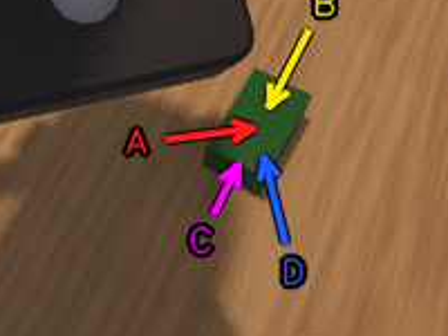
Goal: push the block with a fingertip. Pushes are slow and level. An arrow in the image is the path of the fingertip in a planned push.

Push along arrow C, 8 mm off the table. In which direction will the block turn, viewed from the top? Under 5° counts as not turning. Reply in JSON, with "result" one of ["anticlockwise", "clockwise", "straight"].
{"result": "straight"}
